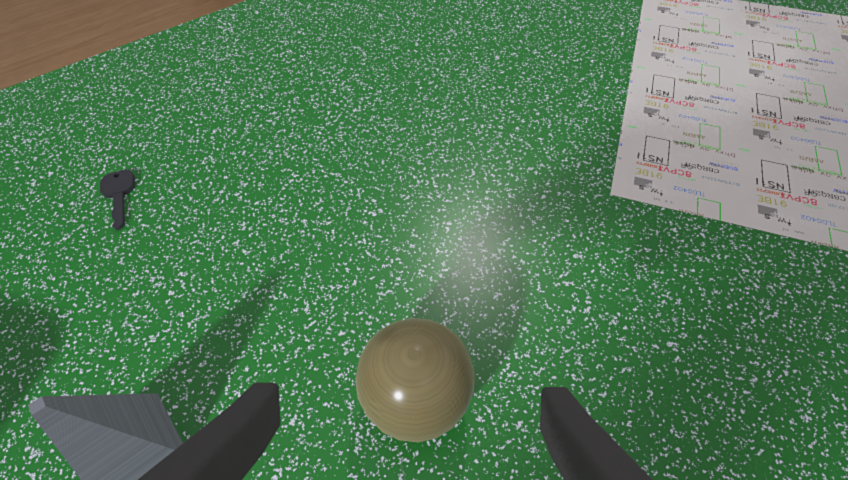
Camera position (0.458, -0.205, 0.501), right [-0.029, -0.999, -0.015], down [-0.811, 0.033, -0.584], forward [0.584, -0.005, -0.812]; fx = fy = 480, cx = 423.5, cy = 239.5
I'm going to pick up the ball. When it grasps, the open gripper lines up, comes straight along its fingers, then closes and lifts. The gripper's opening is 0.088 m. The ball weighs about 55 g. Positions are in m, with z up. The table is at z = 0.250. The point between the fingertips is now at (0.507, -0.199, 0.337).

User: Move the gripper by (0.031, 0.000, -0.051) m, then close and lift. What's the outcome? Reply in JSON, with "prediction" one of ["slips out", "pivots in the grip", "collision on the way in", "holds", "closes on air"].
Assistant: {"prediction": "holds"}
